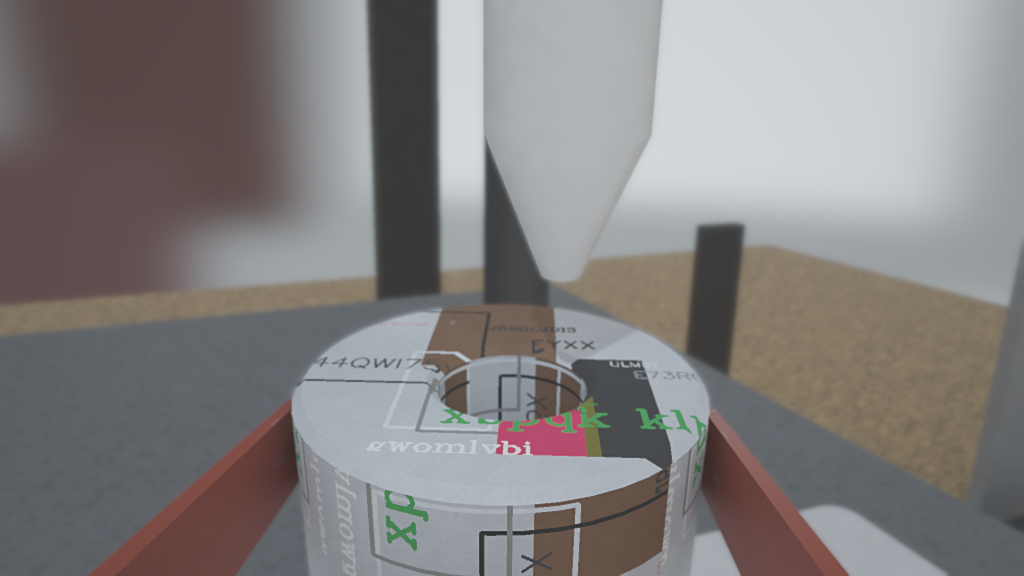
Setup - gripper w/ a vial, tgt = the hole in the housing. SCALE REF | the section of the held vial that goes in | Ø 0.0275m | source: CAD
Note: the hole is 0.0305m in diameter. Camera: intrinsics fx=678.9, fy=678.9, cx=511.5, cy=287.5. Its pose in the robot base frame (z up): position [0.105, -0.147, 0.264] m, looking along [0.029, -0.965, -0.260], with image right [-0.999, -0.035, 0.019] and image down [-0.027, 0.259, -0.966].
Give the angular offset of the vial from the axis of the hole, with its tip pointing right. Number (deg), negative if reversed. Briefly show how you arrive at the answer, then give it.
Tip at (560, 275)
30 mm back along its center line: (568, 98)
If it were straight, that would be at (566, 98)
The difference has a component of 1.4 px right
At about 6.21 px/mm, that's 1.4 / 6.21 = 0.2 mm
Its tail end leans asin(0.2 / 30) = 0° that way
Final answer: 0
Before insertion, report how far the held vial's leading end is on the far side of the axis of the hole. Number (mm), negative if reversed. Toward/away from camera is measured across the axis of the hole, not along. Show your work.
Tip at (560, 275), hole at (511, 377)
Gap along the axis ≈ 25.5 mm
Pushed straight in, it lands at (556, 404)
Its miss has a component of 25.8 px to the near side
Scale that way ≈ 2.39 px/mm
Offset = 25.8 / 2.39 = 10.8 mm
Final answer: -10.8
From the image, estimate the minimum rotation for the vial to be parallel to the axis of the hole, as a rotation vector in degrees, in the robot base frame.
[0, 0, 0]
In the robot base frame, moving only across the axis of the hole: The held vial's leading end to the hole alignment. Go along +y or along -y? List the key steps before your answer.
Move right ≈ -8.7 mm, along [-1.00, 0.00, 0.01]
Move to the far side ≈ 10.8 mm, along [0.00, -1.00, 0.07]
y: -8.7 × 0.0 + 10.8 × -1.0 = -10.8 mm
Final answer: -y
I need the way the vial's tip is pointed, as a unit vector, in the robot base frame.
[0.00, -0.07, -1.00]
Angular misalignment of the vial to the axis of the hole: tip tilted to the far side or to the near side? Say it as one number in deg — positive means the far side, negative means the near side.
0
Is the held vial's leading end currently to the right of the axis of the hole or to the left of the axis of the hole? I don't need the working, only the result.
right
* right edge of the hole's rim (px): (586, 379)
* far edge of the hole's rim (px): (514, 347)
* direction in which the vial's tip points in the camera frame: [-0.02, 0.95, 0.33]
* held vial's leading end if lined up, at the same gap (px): (513, 257)
